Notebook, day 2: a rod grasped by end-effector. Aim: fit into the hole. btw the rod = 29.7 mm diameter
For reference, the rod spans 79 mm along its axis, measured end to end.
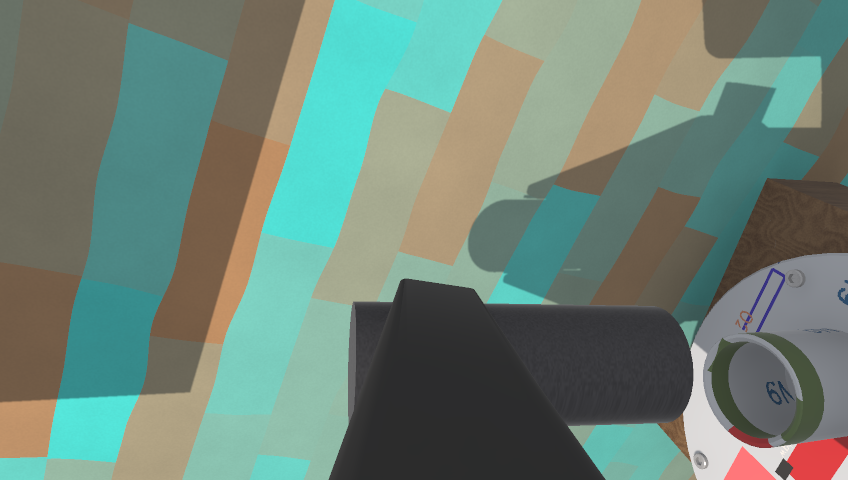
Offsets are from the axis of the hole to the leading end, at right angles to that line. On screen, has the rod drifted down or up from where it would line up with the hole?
Up
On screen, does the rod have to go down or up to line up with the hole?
Down
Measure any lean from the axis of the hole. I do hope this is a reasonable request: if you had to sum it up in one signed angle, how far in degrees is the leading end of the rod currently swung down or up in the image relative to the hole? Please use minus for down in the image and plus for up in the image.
-4°
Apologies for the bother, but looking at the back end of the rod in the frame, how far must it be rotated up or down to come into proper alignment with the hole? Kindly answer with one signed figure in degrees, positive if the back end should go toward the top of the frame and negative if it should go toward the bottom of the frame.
-4°
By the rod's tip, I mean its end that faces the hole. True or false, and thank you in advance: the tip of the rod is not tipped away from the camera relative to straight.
True
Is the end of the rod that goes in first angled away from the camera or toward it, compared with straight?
toward
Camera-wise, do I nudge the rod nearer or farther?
farther
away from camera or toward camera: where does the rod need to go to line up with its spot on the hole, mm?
away from camera, 19.6 mm
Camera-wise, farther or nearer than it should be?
Nearer
